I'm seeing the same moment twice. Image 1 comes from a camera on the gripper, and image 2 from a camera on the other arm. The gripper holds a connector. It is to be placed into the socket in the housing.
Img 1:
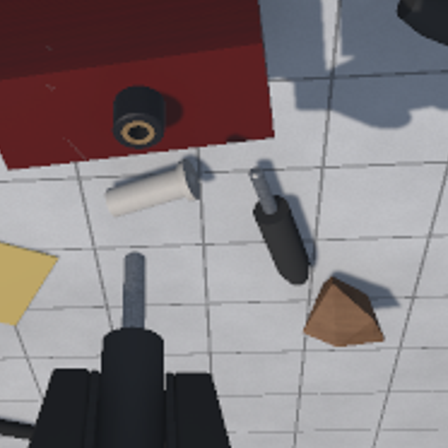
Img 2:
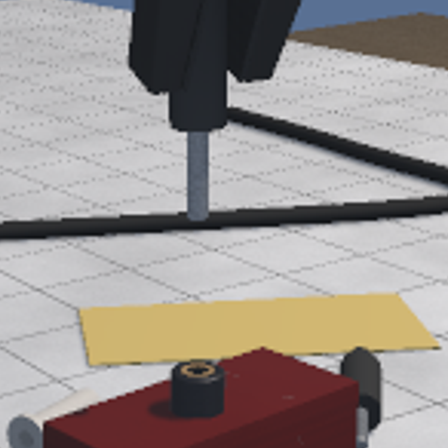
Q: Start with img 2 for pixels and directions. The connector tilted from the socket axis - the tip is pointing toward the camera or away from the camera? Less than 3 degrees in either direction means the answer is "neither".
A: neither

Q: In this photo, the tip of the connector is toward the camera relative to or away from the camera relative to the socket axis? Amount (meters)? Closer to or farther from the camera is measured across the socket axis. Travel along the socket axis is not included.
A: 0.0000 m

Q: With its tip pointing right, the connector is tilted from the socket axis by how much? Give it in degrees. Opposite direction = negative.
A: 0

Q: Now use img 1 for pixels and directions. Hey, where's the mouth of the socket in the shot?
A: (138, 132)

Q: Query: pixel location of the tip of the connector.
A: (135, 256)

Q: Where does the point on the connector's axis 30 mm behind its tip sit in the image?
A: (131, 408)

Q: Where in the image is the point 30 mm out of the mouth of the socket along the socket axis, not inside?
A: (135, 251)

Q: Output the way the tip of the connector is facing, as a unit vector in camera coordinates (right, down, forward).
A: [0.02, -0.76, 0.65]

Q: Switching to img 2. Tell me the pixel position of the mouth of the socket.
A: (197, 370)

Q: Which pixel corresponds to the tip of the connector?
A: (197, 219)

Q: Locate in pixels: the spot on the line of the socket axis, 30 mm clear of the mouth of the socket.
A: (198, 224)

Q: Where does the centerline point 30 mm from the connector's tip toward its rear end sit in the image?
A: (198, 61)

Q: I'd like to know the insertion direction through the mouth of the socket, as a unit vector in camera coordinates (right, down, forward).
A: [0.04, 0.92, 0.38]

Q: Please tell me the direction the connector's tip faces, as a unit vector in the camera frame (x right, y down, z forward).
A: [0.04, 0.92, 0.38]

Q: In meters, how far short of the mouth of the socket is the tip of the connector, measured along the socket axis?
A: 0.0310 m

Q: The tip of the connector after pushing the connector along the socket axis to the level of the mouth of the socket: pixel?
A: (197, 370)

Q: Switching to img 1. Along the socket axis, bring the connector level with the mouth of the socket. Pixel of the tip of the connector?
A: (138, 133)
